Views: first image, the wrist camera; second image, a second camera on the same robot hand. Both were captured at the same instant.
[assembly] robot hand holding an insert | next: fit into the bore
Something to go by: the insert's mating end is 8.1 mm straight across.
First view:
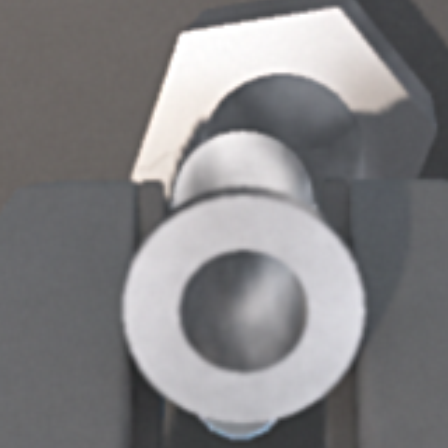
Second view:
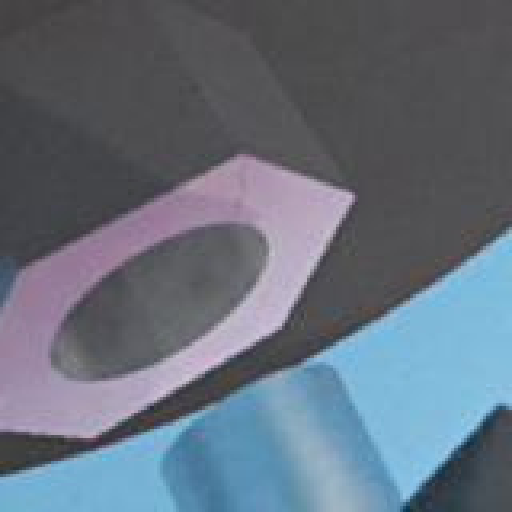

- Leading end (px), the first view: (243, 200)
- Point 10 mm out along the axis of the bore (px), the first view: (271, 192)
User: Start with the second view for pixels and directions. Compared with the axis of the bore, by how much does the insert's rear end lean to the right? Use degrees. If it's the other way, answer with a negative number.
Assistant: -4
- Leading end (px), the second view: (251, 422)
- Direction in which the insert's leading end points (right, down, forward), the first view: [0.03, -0.31, 0.95]
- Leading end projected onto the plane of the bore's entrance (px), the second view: (167, 278)
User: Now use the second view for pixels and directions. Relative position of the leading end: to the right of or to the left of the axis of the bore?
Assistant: Right
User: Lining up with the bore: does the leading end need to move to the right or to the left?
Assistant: Left
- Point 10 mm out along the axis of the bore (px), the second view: (262, 472)
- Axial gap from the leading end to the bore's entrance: 8.5 mm
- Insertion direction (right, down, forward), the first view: [0.11, -0.31, 0.94]
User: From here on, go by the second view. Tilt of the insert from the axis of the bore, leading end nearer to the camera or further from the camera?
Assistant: Nearer
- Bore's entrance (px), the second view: (163, 302)
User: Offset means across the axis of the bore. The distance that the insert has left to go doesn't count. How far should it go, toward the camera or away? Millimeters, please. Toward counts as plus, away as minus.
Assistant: -1.8 mm
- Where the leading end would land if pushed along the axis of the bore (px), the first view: (254, 167)
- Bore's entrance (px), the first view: (281, 154)
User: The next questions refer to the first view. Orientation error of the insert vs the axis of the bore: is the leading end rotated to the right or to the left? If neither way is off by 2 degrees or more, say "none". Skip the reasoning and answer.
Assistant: Left
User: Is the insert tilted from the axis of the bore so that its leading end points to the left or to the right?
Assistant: Left
